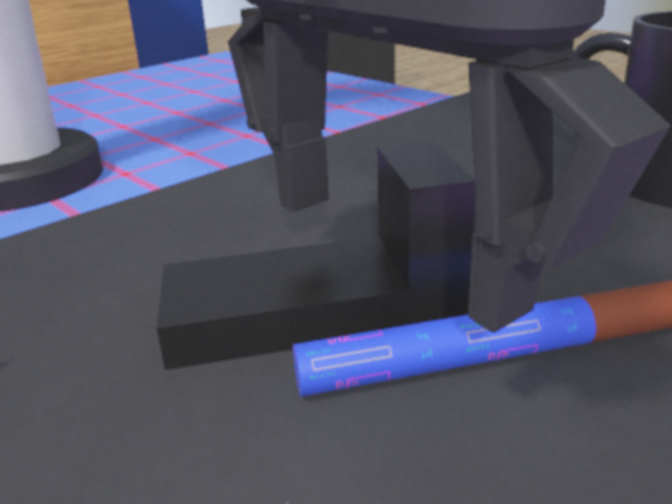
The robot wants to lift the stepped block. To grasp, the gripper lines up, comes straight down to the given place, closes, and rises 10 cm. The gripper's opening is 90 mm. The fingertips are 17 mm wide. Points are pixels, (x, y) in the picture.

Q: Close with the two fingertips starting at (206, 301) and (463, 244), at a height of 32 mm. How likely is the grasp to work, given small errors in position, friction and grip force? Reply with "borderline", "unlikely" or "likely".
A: unlikely
